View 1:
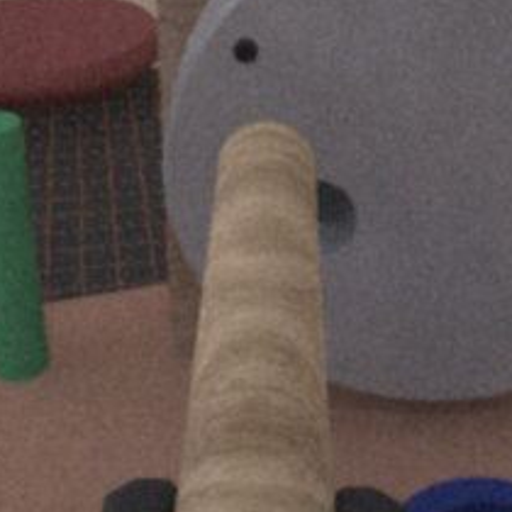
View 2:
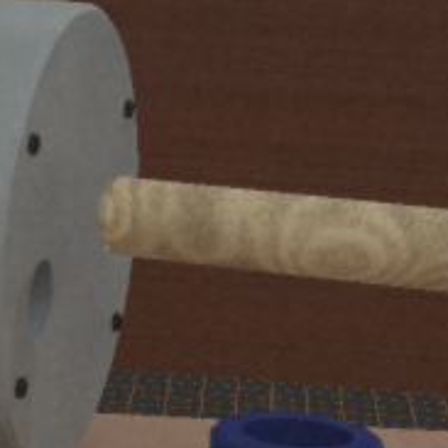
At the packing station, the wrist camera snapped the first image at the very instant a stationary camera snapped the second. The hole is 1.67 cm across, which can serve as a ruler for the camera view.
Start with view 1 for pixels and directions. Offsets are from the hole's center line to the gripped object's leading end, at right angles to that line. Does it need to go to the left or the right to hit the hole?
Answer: right

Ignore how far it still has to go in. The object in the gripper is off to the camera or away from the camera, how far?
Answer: To the camera, 20.2 mm.

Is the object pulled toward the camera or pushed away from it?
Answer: pulled
